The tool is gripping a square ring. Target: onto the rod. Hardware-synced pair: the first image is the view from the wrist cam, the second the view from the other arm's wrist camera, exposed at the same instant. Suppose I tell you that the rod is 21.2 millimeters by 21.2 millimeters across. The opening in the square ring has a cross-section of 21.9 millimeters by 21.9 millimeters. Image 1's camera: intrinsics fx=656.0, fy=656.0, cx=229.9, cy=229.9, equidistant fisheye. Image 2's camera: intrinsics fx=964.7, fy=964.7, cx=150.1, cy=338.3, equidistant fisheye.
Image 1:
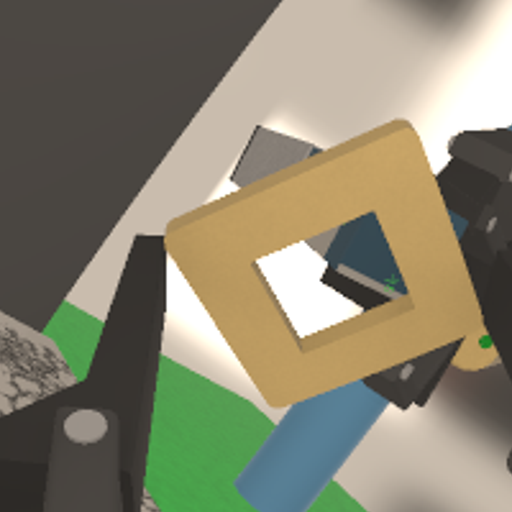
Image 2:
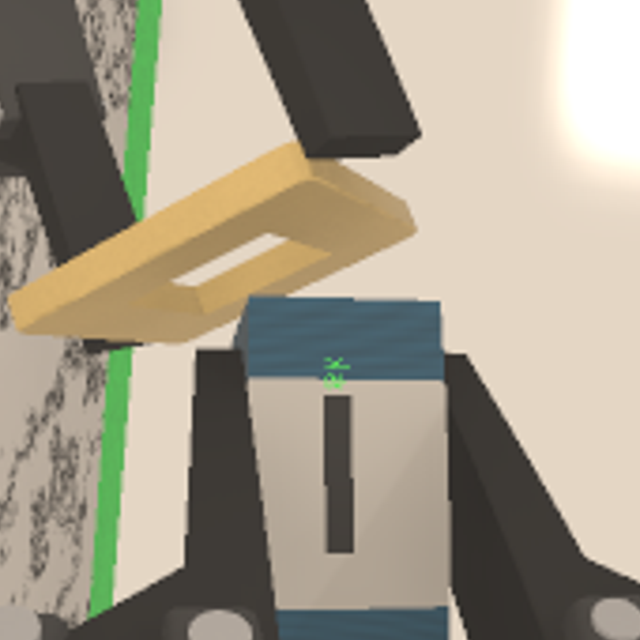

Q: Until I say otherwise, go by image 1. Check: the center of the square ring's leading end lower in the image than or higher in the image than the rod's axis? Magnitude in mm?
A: Lower, 1.3 mm

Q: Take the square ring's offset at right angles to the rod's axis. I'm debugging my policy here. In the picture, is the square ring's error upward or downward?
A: Downward

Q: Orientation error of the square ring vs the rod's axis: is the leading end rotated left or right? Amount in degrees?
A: Right, 8.8°

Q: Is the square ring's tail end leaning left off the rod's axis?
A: Yes

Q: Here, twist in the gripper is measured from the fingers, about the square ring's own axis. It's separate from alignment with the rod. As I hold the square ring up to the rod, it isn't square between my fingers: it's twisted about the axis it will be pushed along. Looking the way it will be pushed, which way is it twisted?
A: Counterclockwise

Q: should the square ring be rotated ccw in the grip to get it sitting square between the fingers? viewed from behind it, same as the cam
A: no

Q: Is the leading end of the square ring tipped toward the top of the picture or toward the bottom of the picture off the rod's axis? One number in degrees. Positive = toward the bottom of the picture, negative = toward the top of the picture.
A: -16.8

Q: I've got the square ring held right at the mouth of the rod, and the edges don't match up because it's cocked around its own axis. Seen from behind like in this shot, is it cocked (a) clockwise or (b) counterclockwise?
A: a

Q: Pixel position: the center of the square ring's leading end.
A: (332, 271)

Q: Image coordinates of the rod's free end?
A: (405, 245)

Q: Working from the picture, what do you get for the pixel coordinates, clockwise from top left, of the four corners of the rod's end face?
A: (388, 173), (469, 221), (419, 312), (336, 270)

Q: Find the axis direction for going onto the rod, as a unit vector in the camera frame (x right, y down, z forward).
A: [-0.16, -0.22, 0.96]

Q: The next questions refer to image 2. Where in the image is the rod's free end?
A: (328, 323)

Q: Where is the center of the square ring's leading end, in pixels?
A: (232, 278)

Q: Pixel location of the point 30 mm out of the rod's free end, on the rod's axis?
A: (318, 97)

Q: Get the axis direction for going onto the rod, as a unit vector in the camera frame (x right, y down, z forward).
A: [-0.02, 0.97, -0.25]

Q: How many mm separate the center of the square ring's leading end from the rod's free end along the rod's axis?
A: 10.3 mm

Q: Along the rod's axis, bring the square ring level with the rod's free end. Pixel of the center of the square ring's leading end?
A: (233, 353)

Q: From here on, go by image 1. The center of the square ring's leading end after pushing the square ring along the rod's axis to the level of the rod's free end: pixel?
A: (316, 256)

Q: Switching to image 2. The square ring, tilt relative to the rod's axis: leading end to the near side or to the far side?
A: Far side
